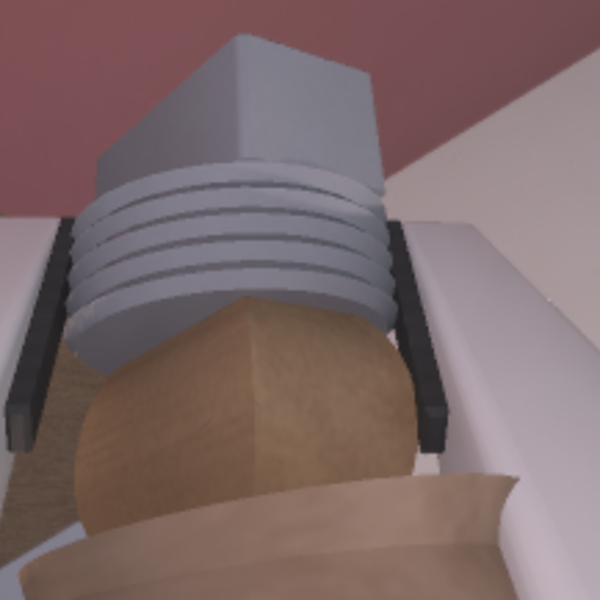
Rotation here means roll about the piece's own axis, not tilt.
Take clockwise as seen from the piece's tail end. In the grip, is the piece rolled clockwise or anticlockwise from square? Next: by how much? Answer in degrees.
clockwise, 31.8°
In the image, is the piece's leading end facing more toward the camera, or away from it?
away
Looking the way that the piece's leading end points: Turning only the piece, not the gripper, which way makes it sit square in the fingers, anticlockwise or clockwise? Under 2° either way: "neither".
anticlockwise
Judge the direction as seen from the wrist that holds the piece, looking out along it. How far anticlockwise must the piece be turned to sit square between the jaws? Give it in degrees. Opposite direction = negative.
31.8
